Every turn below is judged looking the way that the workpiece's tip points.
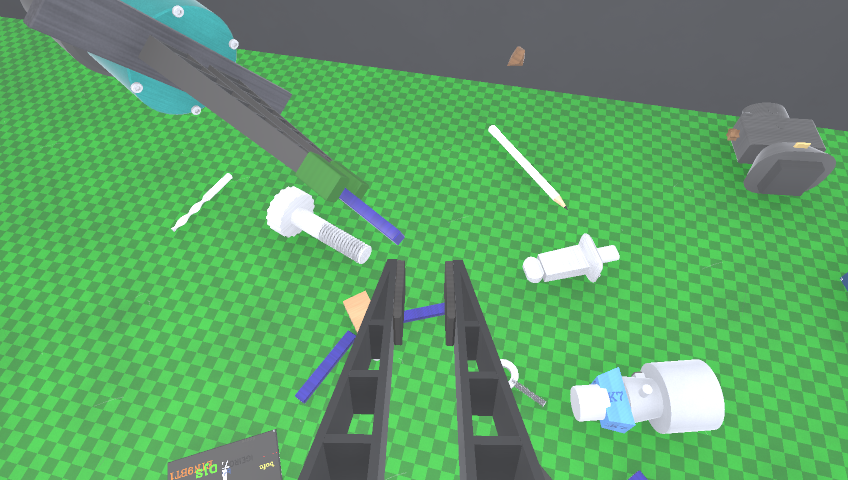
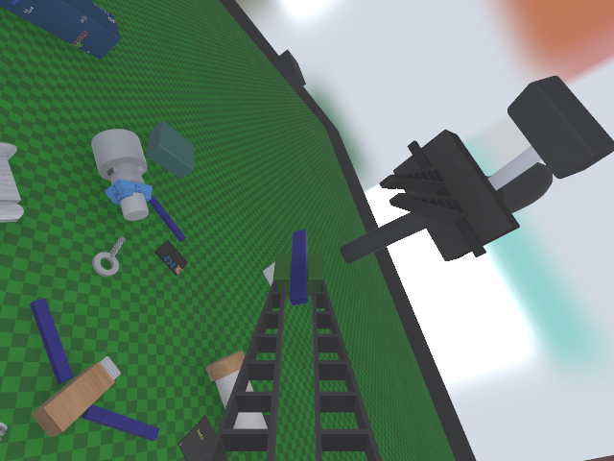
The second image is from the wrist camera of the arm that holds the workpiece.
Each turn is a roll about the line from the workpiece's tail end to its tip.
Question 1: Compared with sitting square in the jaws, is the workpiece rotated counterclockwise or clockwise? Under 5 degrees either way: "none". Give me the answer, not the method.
Counterclockwise
